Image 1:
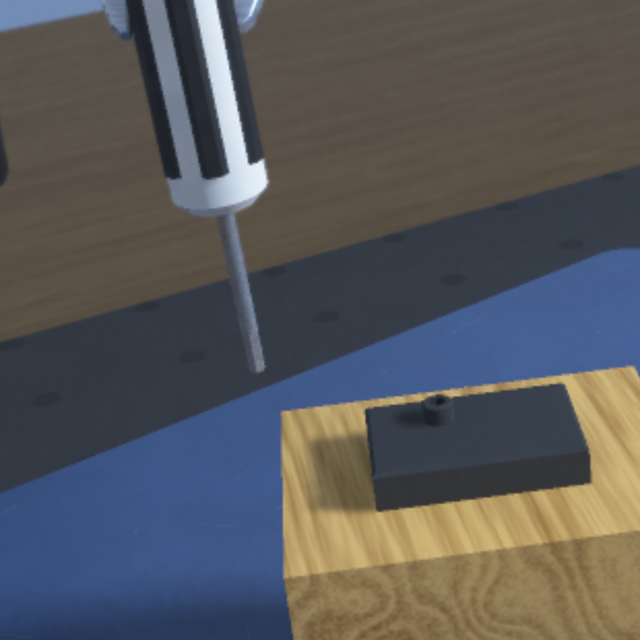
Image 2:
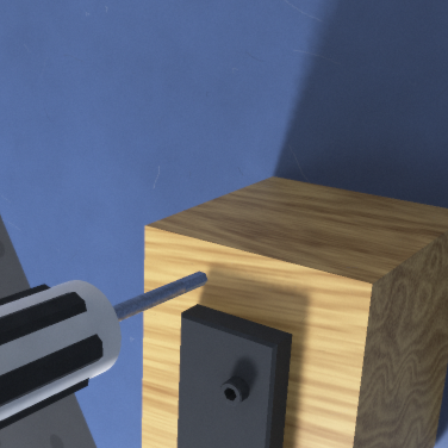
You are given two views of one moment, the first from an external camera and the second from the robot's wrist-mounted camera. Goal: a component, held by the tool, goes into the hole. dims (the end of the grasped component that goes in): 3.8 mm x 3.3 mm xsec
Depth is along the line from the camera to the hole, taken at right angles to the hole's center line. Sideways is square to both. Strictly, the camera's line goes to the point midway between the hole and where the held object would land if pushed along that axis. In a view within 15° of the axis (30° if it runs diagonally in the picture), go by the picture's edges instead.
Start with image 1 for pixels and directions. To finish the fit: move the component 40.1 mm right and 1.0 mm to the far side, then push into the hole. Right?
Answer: No. Tilt the component's back end 3° right, pivoting on its tip. Twist it 3° counterclockwise, as seen from its back end. Then make that move, and guide it straight in.
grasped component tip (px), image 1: (257, 369)
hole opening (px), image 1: (437, 401)
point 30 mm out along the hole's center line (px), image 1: (424, 284)
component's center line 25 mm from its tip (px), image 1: (236, 271)
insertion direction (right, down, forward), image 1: [0.10, 0.92, 0.37]
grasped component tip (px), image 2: (202, 277)
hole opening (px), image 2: (230, 394)
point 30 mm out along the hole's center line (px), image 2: (167, 439)
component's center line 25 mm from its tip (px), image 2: (141, 303)
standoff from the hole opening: 14.8 mm
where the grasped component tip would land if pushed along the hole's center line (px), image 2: (233, 262)
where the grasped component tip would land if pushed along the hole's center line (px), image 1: (266, 426)

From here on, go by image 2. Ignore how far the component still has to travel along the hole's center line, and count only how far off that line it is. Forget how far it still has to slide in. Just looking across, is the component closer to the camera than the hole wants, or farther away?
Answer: closer

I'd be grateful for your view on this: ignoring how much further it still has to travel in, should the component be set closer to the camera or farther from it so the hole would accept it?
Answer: farther
